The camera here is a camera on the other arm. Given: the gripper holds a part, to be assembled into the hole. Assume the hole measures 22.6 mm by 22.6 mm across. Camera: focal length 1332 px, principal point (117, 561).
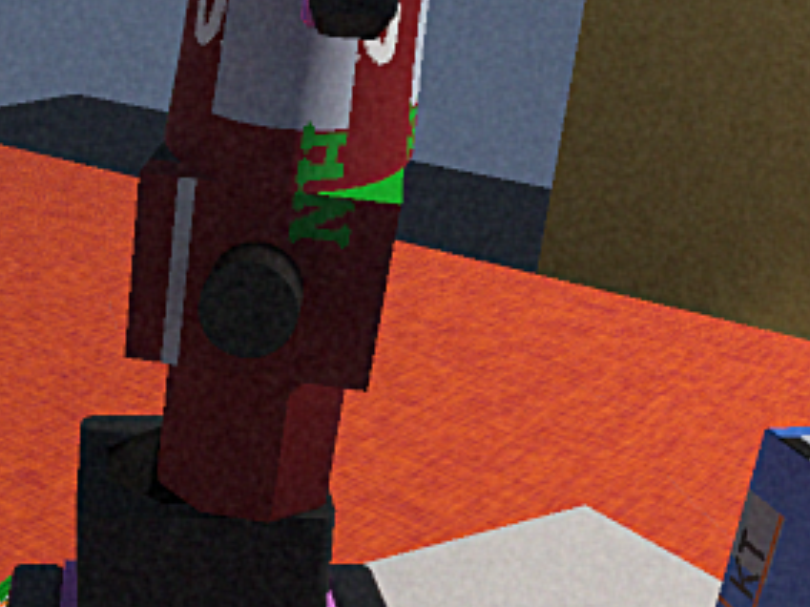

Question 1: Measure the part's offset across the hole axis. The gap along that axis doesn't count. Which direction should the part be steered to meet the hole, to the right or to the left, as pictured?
It should be steered to the left.
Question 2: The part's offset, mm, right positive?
5.4 mm
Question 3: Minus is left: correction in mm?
-5.4 mm
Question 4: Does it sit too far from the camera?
No.
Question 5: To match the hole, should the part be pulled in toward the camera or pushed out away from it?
Pushed out
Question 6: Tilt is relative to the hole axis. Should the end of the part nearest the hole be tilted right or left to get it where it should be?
right
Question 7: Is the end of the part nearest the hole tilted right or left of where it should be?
left
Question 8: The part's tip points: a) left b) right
a
